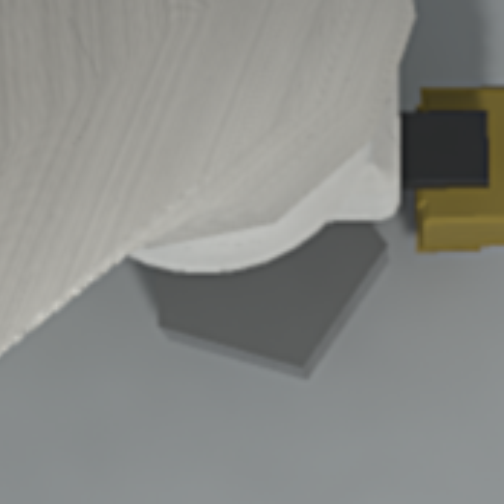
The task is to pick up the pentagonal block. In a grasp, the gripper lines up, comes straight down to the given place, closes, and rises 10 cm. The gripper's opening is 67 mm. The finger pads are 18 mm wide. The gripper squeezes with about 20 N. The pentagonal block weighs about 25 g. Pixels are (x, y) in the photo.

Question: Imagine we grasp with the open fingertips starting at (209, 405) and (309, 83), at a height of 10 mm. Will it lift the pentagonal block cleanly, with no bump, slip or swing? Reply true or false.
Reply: true
